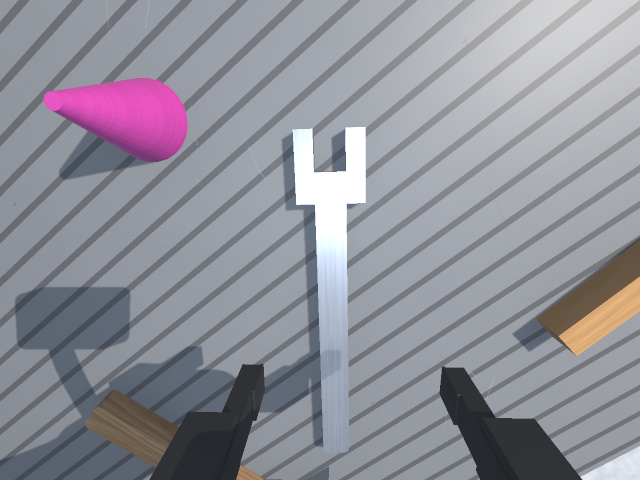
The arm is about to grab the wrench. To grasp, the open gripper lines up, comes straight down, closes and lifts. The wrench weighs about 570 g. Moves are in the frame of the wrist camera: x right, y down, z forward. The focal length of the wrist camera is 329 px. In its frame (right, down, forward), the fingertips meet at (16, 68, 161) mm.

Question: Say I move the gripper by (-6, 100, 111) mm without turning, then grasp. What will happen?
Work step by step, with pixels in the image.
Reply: Open fingertips: (279, 441) and (383, 443)
Their height above the table: 6 mm
Way in: clear.
The fingers overlap it by 6 mm from their tips.
Width at the pads: 20 mm
Once gripped, the pads press on it head-on.
Weight: about 570 g
Center of mass: (332, 292), 132 mm horizontally from the middle of where it's gripped
That's more twist than the pads can resist.
Answer: It swings in the fingers, since they grip too far from its center of mass.
